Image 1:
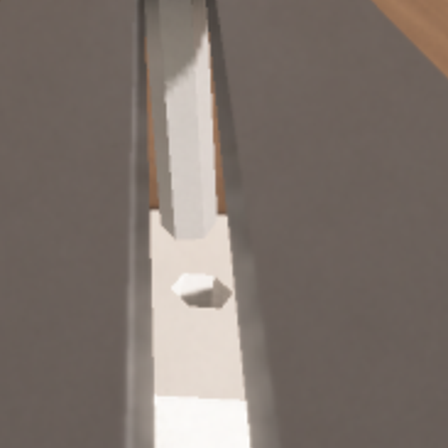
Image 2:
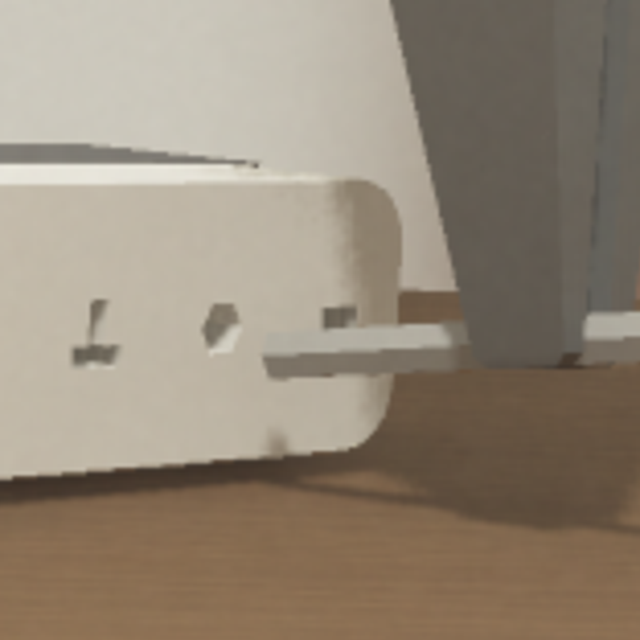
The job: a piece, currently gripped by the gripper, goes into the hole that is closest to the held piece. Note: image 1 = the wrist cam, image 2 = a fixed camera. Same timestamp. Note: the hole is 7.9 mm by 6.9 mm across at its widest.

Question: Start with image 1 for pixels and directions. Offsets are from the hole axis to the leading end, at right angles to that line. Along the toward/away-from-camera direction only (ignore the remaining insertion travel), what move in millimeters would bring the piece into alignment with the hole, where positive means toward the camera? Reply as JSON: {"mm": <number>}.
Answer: {"mm": 2.4}

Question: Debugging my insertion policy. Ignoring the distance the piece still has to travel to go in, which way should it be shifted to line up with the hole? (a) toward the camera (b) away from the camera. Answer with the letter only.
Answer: a

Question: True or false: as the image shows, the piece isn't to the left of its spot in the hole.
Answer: False

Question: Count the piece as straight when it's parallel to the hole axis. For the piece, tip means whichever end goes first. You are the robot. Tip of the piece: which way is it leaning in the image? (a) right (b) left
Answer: a

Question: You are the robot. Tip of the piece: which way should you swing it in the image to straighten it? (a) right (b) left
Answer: b

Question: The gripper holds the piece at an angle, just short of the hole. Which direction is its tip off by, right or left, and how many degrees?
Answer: Right, 9 degrees

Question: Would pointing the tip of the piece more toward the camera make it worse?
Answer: No

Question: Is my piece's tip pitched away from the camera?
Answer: Yes.

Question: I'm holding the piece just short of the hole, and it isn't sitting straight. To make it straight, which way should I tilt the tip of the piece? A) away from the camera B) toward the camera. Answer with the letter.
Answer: B
